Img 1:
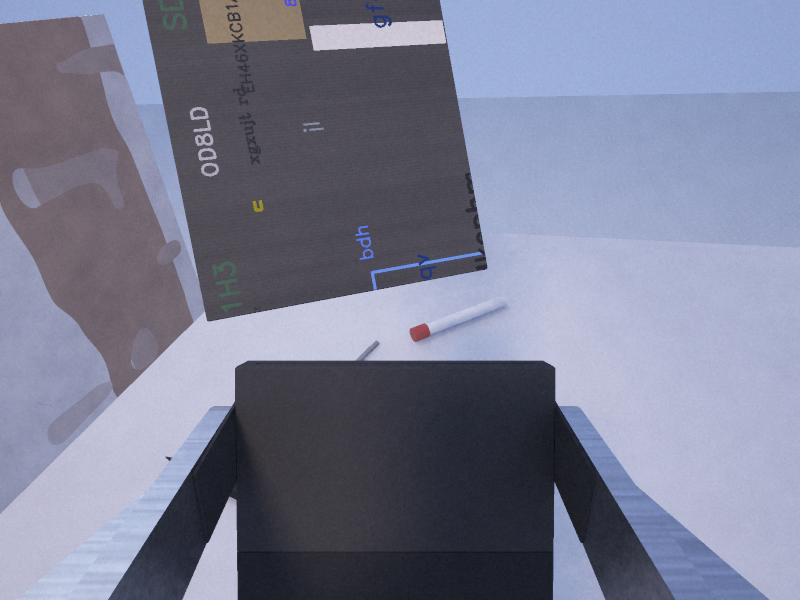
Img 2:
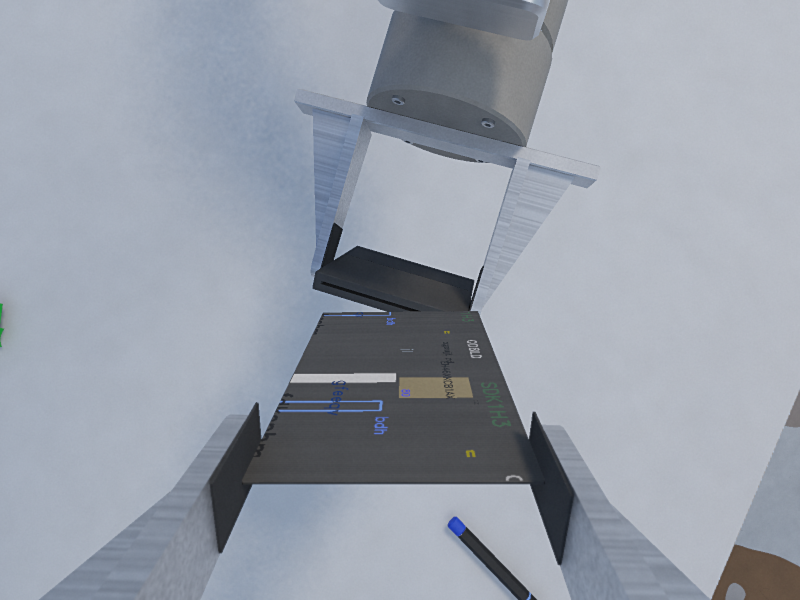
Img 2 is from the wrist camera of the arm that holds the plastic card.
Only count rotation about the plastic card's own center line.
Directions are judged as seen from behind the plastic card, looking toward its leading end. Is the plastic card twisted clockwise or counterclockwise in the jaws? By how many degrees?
Counterclockwise, 2.4°
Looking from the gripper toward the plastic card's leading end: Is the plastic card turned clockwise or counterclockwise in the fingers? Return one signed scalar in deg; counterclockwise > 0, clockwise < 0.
2.4
